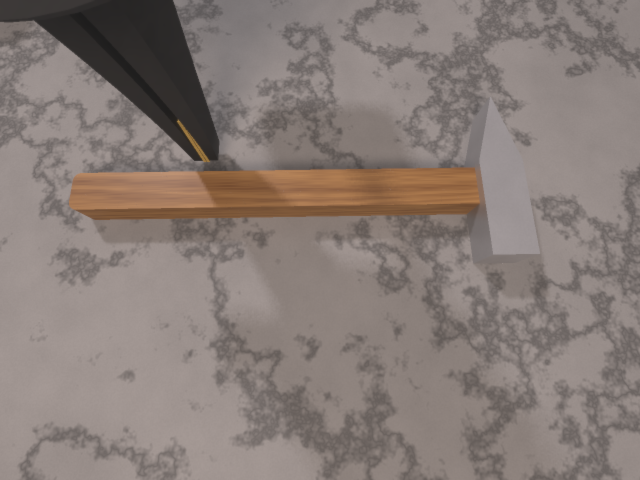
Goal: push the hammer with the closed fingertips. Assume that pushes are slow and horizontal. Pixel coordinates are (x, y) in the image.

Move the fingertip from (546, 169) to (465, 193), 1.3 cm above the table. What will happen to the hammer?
It slides along with almost no turn.
